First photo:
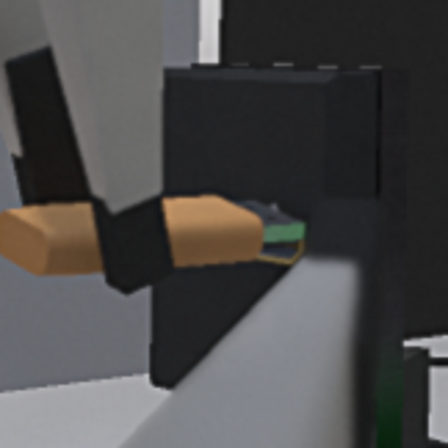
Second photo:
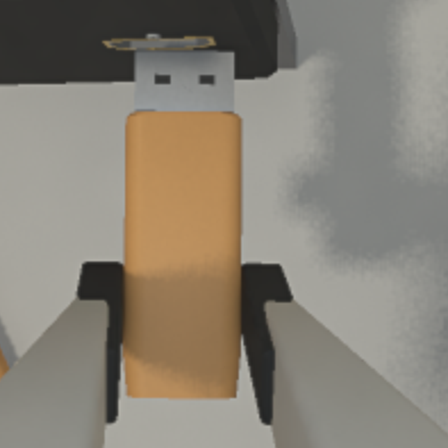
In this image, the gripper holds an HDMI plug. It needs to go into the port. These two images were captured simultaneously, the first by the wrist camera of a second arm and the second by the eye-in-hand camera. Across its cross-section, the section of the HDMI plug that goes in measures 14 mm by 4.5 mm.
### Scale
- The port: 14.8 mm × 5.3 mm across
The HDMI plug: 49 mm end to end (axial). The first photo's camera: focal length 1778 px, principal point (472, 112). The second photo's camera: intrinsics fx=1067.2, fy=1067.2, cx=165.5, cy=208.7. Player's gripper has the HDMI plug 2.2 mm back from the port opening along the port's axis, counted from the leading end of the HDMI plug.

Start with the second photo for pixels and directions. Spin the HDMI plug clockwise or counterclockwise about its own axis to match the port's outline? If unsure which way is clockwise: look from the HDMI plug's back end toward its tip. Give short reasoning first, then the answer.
Across its tip, its midline runs from (135, 52) to (233, 53)
Matched to the port, that would run from (136, 54) to (233, 51)
So it's rolled about 11° clockwise
So: counterclockwise
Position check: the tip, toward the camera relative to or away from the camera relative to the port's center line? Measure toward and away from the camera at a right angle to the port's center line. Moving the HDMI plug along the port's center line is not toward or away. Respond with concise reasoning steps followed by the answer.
The second photo: tip at (184, 52), port at (160, 44)
The first photo: tip at (278, 224), port at (273, 241)
Let g be the gap along the axis, d the offset away from the second photo's camera, and s the offset to the right in the second photo
s ≈ 3.5 mm
In the second photo it looks 1.2 mm out along the axis: 0.98 g + 0.22 d = 1.2
In the first photo it looks -2.8 mm across the axis (down is positive): 0.95 d + 0.31 s = -2.8
Solving: g = 2.1 mm, d = -4.1 mm
So: toward
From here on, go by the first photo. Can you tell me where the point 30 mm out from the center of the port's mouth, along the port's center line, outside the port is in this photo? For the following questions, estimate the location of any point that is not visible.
(123, 253)
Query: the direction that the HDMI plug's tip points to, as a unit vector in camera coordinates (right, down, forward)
[0.72, -0.01, 0.70]
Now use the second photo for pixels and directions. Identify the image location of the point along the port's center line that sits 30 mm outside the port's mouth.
(158, 248)
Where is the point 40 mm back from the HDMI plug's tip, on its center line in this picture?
(181, 334)
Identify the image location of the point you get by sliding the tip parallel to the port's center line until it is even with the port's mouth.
(184, 37)
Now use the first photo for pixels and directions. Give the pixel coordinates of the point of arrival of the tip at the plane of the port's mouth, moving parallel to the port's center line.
(288, 224)
